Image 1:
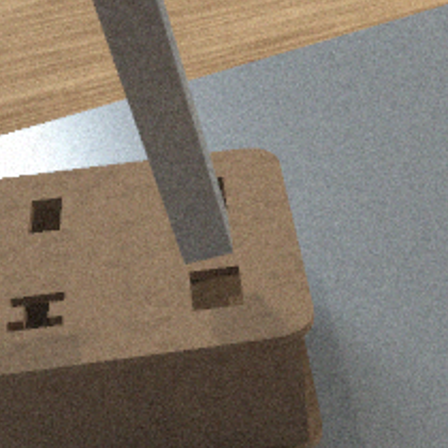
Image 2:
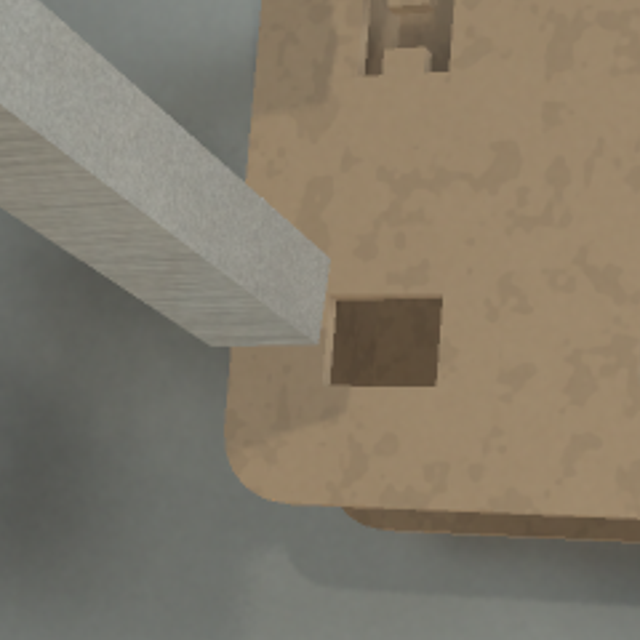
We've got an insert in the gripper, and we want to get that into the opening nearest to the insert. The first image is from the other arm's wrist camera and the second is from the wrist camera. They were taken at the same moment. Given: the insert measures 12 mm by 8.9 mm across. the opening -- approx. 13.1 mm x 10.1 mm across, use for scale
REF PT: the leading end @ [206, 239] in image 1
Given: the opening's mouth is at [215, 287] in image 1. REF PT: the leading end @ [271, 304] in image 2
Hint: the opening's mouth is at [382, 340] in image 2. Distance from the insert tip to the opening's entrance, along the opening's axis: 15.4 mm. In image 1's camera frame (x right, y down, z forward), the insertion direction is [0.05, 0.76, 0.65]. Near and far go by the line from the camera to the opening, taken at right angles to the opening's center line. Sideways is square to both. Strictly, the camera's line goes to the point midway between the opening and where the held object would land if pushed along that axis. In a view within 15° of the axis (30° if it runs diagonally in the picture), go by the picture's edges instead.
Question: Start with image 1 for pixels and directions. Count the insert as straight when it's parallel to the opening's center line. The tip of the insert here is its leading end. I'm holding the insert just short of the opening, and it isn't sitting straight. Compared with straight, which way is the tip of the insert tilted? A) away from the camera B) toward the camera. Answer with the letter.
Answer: A
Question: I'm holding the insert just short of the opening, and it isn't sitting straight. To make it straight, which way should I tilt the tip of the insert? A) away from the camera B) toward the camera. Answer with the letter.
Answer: B
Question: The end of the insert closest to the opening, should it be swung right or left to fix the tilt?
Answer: It should be swung left.
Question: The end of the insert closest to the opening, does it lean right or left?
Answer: It leans right.
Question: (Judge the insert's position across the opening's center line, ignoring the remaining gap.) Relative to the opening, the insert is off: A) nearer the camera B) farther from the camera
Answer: A
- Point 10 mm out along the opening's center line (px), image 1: [209, 245]
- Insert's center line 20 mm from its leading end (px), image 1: [177, 148]
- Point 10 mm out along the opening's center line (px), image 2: [347, 319]
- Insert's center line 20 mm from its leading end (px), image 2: [163, 221]
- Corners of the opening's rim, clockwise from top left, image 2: [329, 294], [443, 294], [436, 387], [322, 385]
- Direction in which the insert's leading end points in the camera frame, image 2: [0.36, 0.24, 0.90]
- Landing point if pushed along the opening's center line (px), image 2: [331, 337]
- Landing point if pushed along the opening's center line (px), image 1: [216, 306]
